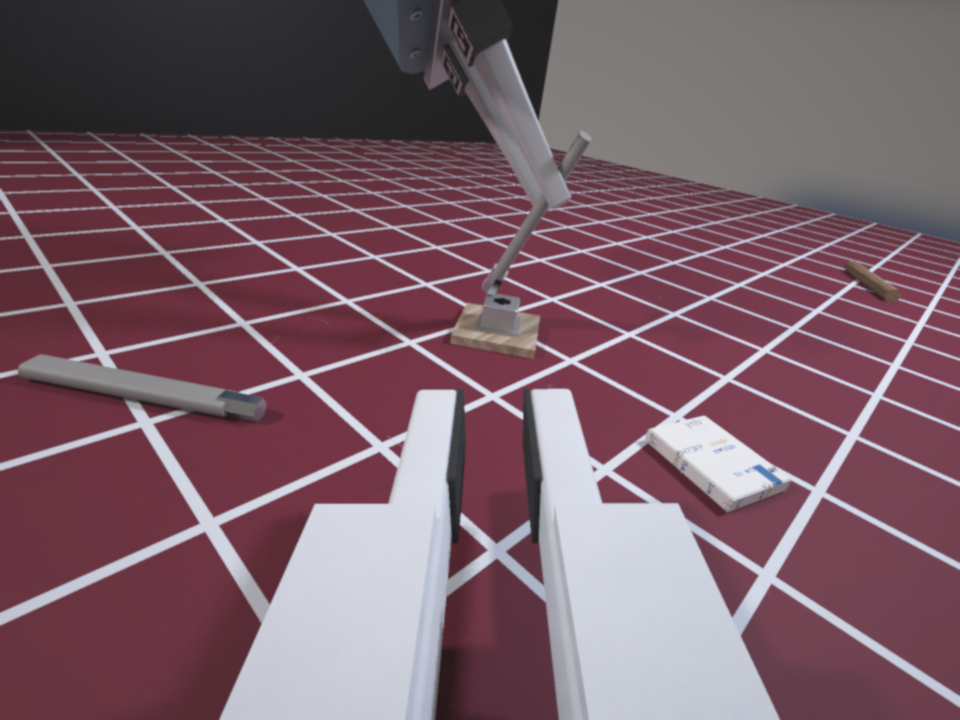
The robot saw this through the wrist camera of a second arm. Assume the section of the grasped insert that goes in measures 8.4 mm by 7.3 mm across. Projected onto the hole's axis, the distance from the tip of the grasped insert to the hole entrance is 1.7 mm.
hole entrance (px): (502, 301)
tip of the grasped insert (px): (488, 289)
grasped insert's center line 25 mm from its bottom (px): (513, 249)
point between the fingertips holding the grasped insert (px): (554, 207)
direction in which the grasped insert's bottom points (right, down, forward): [-0.46, 0.66, 0.60]
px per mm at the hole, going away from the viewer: 0.8
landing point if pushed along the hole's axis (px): (487, 292)
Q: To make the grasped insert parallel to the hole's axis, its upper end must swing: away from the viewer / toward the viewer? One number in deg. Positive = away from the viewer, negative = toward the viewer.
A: +10.7
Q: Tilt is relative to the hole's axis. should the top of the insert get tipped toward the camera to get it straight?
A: no
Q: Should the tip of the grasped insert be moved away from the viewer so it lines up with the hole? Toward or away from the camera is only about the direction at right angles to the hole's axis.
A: no
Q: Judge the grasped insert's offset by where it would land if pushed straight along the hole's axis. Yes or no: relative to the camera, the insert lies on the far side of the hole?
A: Yes
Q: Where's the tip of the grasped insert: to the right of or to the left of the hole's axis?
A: left
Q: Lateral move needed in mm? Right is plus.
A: 8 mm
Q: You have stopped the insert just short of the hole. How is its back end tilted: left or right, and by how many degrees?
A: Right, 21.3°
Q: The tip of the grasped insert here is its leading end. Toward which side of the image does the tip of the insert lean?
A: Left
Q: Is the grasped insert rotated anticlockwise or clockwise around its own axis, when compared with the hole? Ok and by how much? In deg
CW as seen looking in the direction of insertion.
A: Unclear from this view: somewhere between 20.0° clockwise and 8.0° anticlockwise. A closer look or another angle would help.
